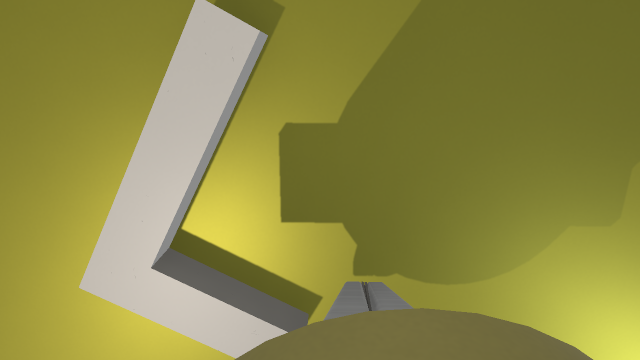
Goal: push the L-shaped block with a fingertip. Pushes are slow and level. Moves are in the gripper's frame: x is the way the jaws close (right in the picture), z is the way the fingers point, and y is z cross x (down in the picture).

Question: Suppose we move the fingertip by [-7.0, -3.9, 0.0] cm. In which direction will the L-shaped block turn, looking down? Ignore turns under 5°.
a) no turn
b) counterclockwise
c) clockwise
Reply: b
